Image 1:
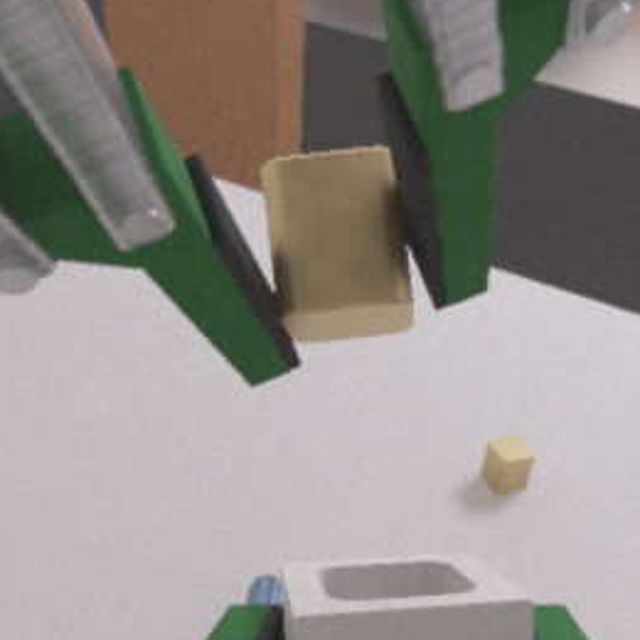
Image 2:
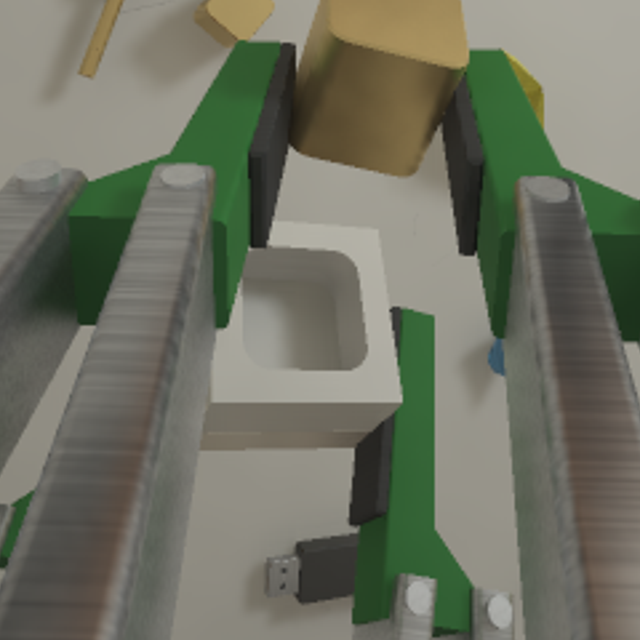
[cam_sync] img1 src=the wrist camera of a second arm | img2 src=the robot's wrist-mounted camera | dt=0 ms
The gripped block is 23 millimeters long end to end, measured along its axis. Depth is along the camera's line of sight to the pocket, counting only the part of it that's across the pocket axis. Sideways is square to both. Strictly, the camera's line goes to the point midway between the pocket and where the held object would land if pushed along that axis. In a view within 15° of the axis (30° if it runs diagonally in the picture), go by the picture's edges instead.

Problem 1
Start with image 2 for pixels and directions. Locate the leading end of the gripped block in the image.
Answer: (354, 121)
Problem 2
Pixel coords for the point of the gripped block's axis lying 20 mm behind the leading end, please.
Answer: (392, 24)
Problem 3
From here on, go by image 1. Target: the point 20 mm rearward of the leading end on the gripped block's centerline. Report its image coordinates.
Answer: (335, 199)
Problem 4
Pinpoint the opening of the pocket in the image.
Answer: (393, 579)
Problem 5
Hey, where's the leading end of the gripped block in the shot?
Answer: (349, 325)
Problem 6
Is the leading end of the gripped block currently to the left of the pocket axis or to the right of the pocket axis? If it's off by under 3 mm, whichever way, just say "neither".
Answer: Left
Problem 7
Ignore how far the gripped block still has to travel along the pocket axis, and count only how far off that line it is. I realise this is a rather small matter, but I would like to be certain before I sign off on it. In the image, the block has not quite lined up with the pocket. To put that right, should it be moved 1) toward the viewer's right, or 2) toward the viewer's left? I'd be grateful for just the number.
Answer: 1
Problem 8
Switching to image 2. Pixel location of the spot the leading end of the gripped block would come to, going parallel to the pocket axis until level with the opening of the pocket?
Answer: (278, 244)
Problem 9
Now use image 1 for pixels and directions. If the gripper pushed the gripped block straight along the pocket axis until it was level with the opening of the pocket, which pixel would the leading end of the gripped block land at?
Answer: (356, 564)
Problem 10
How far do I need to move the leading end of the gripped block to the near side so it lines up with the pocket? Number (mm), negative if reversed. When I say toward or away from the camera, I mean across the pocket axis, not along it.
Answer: 11.3
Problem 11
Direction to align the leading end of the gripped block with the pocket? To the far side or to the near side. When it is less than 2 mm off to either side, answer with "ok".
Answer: Near side
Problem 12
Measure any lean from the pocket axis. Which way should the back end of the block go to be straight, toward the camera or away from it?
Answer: Toward the camera, by 9°.
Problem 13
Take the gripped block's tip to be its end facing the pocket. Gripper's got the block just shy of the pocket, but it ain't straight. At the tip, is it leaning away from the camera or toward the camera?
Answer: Toward
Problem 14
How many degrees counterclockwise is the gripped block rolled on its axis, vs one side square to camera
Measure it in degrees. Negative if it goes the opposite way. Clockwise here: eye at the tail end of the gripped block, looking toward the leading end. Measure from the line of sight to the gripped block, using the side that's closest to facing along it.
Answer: -3
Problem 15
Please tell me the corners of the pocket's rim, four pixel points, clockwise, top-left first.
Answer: (314, 567), (445, 559), (484, 592), (329, 603)
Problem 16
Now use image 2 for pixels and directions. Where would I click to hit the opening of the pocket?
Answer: (304, 306)
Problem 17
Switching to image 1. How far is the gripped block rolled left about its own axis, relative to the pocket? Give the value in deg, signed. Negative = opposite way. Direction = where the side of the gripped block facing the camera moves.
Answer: 11
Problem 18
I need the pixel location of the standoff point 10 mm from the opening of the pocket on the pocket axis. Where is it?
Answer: (392, 517)
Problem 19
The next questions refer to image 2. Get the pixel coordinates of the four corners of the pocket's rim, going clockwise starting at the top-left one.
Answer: (240, 243), (355, 252), (370, 371), (243, 369)
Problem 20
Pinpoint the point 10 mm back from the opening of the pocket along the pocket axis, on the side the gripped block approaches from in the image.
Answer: (322, 280)
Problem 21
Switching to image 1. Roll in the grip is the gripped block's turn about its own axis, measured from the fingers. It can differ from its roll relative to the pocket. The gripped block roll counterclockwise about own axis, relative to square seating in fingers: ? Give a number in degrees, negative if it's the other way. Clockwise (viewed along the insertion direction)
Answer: 1
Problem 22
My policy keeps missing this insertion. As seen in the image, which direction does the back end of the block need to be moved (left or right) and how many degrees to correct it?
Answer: Right, 5 degrees
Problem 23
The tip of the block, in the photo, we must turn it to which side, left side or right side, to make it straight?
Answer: left
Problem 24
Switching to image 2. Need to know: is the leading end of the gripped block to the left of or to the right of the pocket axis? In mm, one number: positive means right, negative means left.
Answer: -10.4
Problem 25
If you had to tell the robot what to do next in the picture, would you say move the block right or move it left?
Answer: I'd say move it right.
